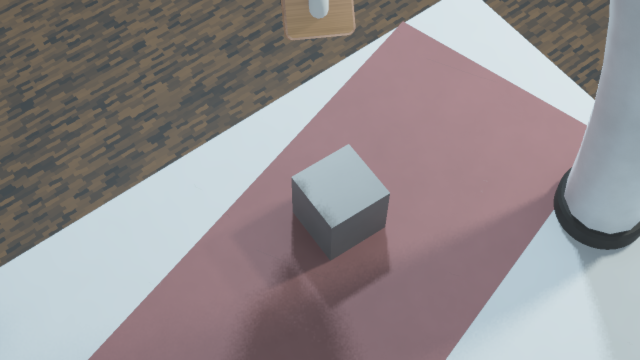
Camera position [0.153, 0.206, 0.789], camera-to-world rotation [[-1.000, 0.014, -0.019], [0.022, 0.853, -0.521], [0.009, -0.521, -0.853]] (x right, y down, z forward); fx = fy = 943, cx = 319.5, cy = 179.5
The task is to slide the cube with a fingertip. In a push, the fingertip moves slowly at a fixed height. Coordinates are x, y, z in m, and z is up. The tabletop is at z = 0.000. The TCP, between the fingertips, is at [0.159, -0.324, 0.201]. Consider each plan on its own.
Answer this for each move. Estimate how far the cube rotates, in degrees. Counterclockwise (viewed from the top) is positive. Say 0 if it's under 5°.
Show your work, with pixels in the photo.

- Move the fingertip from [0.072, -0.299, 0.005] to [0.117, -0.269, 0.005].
Center of mass: [339, 202]
Path: [383, 156] to [339, 182]
Looking along the push, its line passes 0.031 m right of the center of mass.
Pushing on the right turns it counterclockwise.
Answer: 6

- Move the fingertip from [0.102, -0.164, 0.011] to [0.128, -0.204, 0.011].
Center of mass: [339, 202]
Path: [360, 278] to [329, 239]
Looking along the push, its line passes 0.023 m left of the center of mass.
Pushing on the left turns it clockwise.
Answer: -28

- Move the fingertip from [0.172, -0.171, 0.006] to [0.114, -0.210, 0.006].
Center of mass: [339, 202]
Path: [282, 274] to [345, 236]
Looking along the push, its line passes 0.021 m right of the center of mass.
Pushing on the right turns it counterclockwise.
Answer: 52

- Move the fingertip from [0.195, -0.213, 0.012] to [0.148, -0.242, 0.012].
Center of mass: [339, 202]
Path: [258, 231] to [307, 203]
Looking along the push, its line passes 0.025 m left of the center of mass.
Pushing on the left turns it clockwise.
Answer: -36

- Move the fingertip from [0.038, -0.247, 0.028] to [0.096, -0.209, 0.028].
Center of mass: [339, 202]
Path: [424, 188] to [364, 225]
Looking along the push, its line passes 0.031 m left of the center of mass.
Pushing on the left turns it clockwise.
Answer: -43

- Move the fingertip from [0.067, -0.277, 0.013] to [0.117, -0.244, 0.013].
Center of mass: [339, 202]
Path: [391, 170] to [340, 201]
Looking along the push, its line passes 0.010 m right of the center of mass.
Pushing on the right turns it counterclockwise.
Answer: 41
